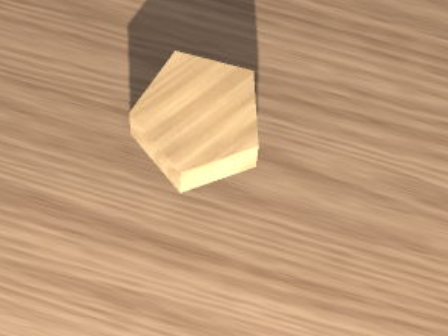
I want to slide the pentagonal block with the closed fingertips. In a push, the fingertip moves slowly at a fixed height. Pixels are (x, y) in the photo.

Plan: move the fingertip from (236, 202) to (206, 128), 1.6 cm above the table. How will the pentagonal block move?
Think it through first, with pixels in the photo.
In the photo, it goes mostly up.
The center of mass is at (199, 120). Projected to the push's height, it's at (199, 114).
The push's line passes through the center of mass.
Pushing up, through the center of mass, slides it with almost no turn.
Answer: It slides along with almost no turn.
